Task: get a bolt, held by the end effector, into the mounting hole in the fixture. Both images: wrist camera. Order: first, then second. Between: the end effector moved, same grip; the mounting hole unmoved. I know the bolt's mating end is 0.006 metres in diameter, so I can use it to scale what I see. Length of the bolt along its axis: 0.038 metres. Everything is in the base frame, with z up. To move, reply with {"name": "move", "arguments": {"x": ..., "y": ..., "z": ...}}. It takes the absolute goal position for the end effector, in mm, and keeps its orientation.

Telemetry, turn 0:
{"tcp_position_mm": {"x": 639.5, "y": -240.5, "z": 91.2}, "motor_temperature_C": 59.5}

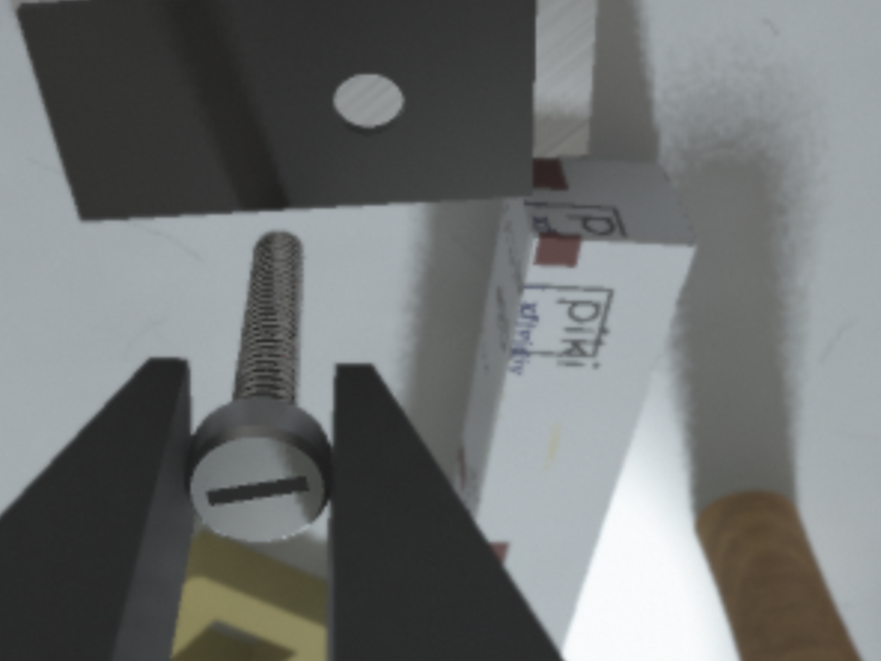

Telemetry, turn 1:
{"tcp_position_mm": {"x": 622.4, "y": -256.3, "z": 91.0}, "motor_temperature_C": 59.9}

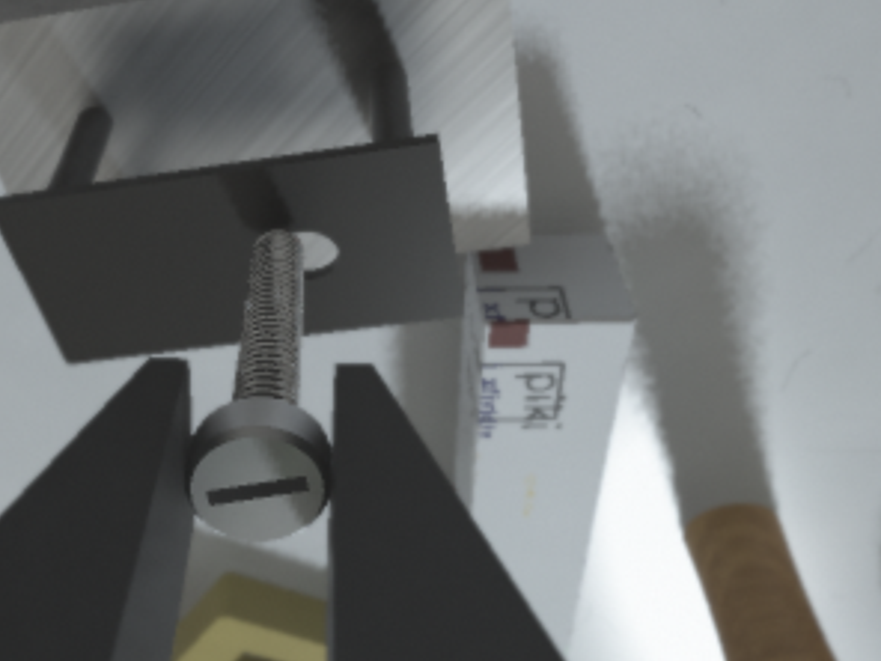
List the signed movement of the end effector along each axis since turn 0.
{"x": -17.1, "y": -15.8, "z": -0.2}
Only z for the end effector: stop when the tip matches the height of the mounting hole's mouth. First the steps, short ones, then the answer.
Now at {"x": 622.4, "y": -256.3, "z": 91.0}
Move by {"x": 0.0, "y": 0.0, "z": -1.6}
x: 622.4 + 0.0 = 622.4
y: -256.3 + 0.0 = -256.3
z: 91.0 - 1.6 = 89.4
Final answer: {"name": "move", "arguments": {"x": 622.4, "y": -256.3, "z": 89.4}}
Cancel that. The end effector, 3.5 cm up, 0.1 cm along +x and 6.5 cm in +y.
{"name": "move", "arguments": {"x": 623.4, "y": -191.3, "z": 126.0}}
